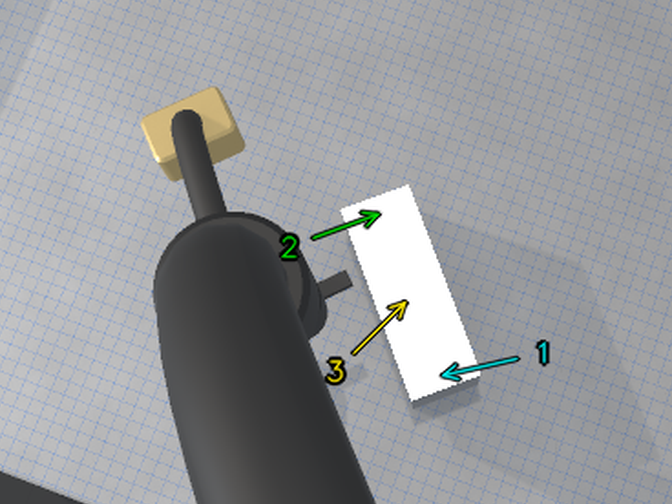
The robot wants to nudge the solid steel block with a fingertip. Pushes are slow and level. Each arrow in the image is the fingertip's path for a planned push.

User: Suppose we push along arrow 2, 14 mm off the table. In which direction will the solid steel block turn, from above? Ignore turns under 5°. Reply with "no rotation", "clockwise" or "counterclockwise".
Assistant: clockwise
